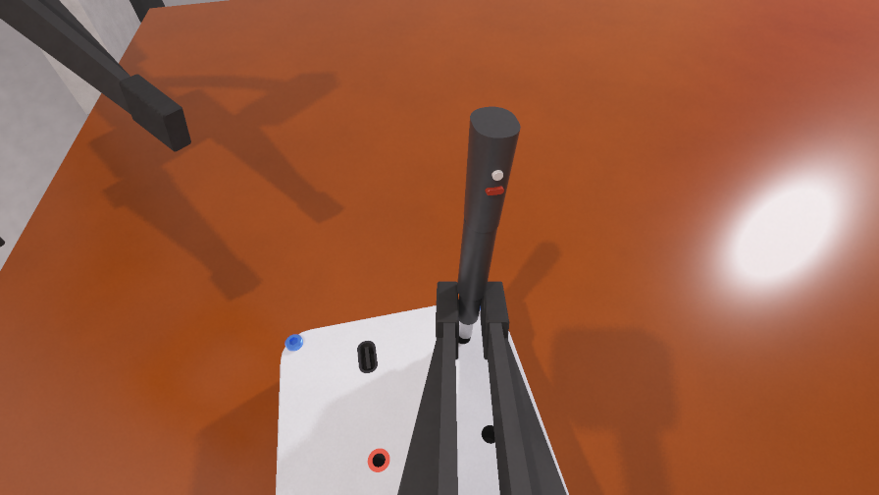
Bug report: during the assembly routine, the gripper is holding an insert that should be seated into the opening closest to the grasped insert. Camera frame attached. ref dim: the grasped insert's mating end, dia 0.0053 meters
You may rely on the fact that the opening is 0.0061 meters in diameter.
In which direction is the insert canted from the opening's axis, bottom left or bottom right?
left

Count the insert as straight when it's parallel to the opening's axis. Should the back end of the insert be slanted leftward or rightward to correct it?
It should be slanted leftward.

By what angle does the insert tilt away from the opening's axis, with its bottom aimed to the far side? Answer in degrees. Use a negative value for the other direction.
-0.3

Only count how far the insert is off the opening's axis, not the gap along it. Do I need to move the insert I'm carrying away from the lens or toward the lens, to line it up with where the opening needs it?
I need to move it toward the lens.

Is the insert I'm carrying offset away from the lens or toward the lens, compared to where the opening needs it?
It's offset away from the lens.

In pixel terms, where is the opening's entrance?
(463, 337)

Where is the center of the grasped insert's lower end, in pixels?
(465, 333)

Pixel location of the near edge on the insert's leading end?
(464, 339)

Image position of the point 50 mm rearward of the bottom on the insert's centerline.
(477, 249)

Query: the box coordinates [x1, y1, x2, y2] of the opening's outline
[455, 330, 470, 344]

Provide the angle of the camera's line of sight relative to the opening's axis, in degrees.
29.9 degrees

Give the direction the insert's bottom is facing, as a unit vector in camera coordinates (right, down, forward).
[-0.03, 0.66, 0.75]

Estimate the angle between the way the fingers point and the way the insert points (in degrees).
73.8 degrees

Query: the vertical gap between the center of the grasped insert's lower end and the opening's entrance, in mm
1 mm

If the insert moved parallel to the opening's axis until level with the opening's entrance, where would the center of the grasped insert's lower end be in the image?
(465, 334)

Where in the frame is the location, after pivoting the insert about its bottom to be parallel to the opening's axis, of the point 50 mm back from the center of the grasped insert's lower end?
(469, 249)
